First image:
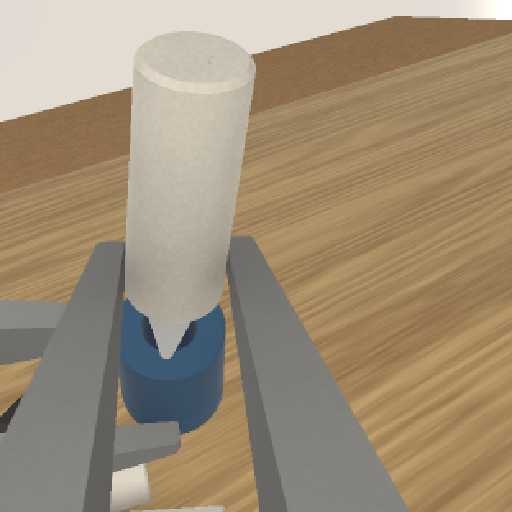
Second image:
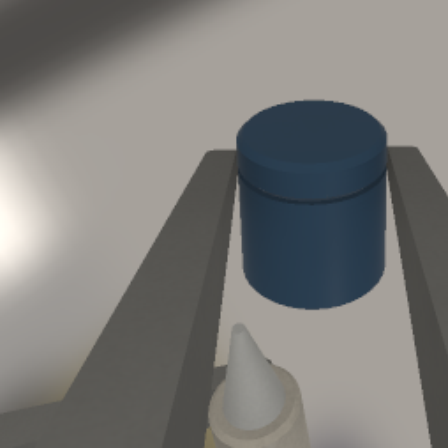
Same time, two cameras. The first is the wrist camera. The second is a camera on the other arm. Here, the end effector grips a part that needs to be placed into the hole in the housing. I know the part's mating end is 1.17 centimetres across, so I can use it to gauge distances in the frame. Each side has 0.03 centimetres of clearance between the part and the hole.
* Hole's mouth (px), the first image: (169, 325)
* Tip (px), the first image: (166, 353)
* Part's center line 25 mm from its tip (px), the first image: (175, 258)
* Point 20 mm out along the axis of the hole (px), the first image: (166, 267)
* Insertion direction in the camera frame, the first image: [0.01, 0.78, 0.62]
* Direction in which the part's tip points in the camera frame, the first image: [-0.08, 0.85, 0.52]
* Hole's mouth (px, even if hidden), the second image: (314, 261)
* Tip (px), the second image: (238, 328)
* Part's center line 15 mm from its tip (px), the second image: (251, 388)
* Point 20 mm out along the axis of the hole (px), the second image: (315, 356)
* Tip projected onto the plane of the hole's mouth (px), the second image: (235, 270)
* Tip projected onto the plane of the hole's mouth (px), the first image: (168, 385)

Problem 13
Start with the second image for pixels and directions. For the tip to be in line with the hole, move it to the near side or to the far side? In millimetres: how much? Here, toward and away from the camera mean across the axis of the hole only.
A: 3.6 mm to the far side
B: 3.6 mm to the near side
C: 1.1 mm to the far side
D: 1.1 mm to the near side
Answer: C

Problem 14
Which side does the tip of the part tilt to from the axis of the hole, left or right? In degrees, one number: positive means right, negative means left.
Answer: -7

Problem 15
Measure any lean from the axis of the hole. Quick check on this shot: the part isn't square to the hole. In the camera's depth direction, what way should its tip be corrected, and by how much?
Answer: Away from the camera, 6°

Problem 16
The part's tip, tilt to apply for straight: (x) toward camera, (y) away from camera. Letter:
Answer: y

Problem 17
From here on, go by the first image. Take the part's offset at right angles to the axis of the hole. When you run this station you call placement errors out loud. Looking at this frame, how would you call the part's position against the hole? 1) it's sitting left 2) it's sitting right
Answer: 1

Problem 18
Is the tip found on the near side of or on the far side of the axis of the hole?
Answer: Near side

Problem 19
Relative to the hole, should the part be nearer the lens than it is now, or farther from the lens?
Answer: Farther
